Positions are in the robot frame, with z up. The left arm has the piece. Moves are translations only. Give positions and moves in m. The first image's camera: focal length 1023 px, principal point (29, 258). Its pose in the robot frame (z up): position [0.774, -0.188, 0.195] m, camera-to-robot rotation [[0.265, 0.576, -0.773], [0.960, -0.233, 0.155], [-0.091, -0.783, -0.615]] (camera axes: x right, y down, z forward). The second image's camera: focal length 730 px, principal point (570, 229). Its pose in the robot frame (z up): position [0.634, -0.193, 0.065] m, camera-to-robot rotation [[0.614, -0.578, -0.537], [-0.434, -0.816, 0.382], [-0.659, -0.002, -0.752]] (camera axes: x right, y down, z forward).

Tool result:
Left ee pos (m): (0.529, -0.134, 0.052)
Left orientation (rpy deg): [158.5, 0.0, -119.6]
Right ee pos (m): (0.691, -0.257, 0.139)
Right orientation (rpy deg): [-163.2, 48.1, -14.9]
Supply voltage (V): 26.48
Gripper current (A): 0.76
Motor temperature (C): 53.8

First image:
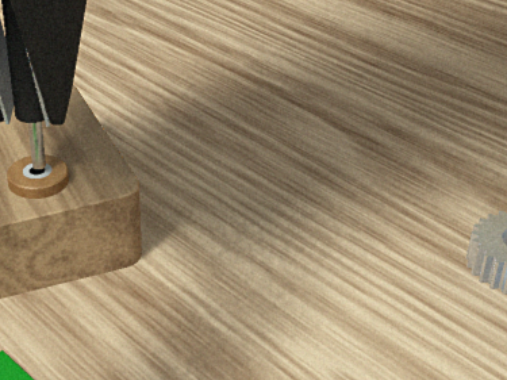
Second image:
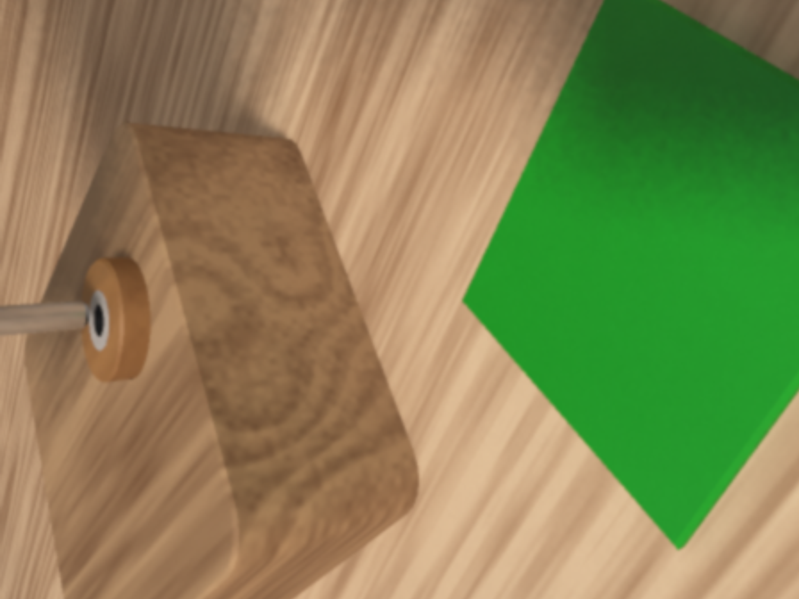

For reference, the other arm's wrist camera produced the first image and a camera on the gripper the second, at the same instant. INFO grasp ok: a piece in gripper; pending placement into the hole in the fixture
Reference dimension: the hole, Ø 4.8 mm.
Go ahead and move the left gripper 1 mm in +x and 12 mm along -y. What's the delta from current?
(0.001, -0.012, 0.000)
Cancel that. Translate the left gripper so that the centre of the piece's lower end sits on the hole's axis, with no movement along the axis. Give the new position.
(0.528, -0.134, 0.052)
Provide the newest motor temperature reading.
53.8 C
